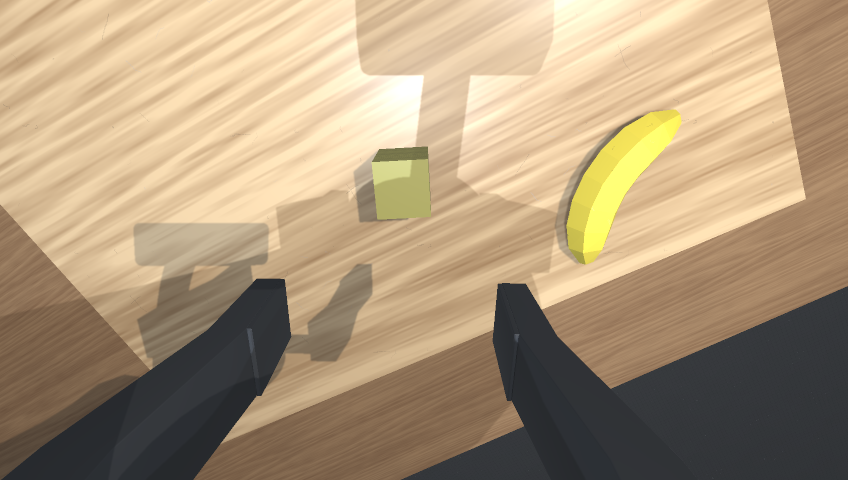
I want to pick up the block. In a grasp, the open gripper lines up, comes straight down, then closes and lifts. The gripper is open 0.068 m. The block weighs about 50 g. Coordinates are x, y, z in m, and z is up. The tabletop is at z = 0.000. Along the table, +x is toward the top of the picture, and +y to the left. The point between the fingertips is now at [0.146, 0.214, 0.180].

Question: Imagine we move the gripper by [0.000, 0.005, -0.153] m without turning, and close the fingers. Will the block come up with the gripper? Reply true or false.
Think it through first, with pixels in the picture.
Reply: Open fingertips: [349, 187] and [452, 189]
Their height above the table: 0.027 m
Way in: clear.
The fingers overlap it by 0.018 m from their tips.
Width at the pads: 0.034 m
Once gripped, the pads press on it head-on.
Weight: about 50 g
Center of mass: [403, 181], 0.004 m horizontally from the middle of where it's gripped
The pads can hold that.
Answer: true

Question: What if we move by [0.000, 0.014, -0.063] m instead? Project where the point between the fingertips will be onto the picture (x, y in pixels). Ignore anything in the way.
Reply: [371, 239]

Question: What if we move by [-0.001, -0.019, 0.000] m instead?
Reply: [450, 312]
